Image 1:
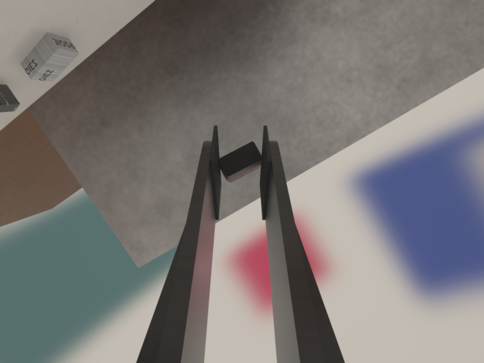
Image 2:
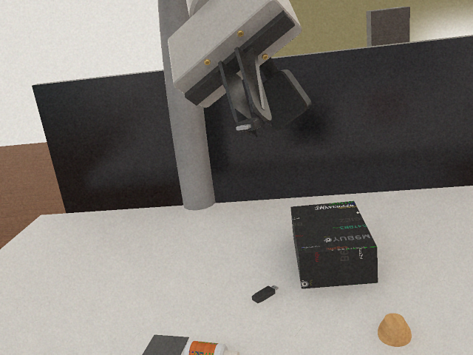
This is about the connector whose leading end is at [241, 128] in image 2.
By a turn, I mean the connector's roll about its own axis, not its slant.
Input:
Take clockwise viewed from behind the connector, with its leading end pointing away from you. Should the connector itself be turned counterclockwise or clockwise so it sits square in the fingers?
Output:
Clockwise
